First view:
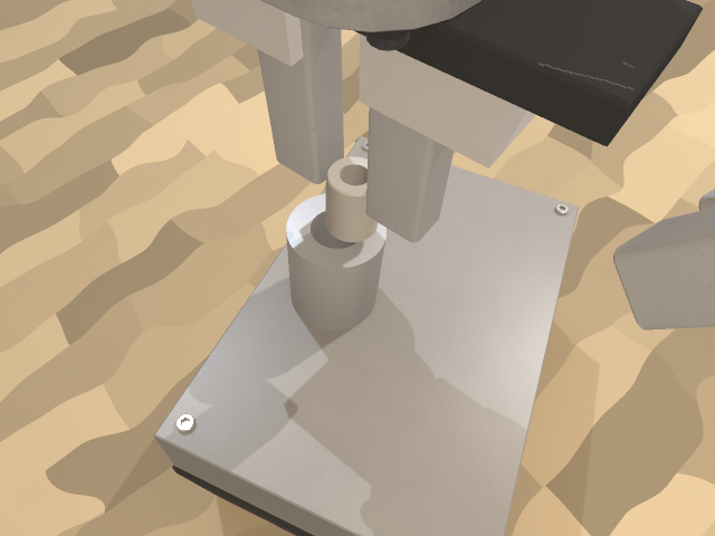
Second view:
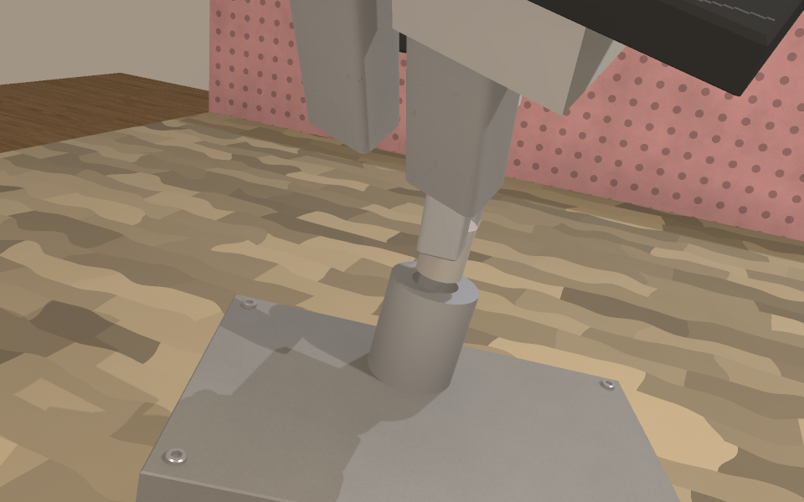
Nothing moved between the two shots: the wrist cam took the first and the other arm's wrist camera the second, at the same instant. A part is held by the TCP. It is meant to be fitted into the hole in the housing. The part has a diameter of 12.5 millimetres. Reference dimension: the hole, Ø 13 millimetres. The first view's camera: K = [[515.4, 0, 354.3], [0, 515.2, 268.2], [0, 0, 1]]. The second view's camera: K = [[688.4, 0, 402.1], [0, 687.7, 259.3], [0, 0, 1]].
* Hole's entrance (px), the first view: [336, 228]
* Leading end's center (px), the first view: [351, 222]
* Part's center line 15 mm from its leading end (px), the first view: [355, 174]
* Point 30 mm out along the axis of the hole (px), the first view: [341, 128]
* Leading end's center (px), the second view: [438, 272]
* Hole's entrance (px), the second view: [435, 281]
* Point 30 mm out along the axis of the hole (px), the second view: [466, 178]
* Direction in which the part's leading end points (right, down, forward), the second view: [-0.25, 0.90, 0.37]
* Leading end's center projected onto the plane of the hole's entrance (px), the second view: [434, 287]
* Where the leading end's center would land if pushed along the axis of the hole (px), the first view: [350, 235]
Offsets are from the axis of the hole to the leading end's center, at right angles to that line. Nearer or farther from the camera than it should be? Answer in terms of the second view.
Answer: nearer
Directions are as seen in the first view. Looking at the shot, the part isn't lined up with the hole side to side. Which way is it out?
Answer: Right
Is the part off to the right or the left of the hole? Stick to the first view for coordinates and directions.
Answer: It's off to the right.
